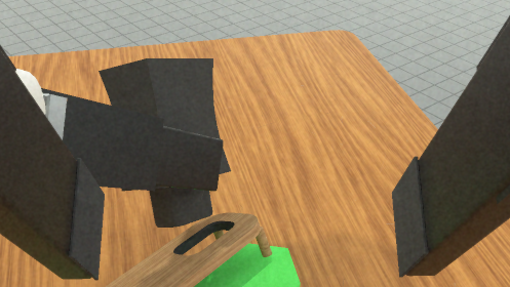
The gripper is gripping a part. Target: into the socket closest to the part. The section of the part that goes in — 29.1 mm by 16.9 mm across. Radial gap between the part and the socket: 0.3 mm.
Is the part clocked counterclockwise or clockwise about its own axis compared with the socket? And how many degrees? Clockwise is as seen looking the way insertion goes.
counterclockwise, 11.5°

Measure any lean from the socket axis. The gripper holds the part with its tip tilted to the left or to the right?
The tip is tilted to the left.

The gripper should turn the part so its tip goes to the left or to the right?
So the tip goes to the right.

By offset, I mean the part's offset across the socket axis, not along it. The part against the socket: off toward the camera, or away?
away

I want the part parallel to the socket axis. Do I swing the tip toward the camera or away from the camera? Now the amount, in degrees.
away, 10.7°

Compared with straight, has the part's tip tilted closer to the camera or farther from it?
Closer to the camera.
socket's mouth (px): (204, 237)
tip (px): (185, 220)
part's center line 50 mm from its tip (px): (166, 115)
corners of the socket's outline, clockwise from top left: (171, 251), (213, 221), (236, 223), (193, 255)
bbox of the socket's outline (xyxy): [171, 221, 236, 255]
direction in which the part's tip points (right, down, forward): [0.15, 0.97, 0.18]
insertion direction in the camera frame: [0.32, 0.87, 0.39]
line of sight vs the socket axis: 68.2°
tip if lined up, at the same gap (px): (196, 218)
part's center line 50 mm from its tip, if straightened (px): (143, 123)
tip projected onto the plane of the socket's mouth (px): (193, 239)
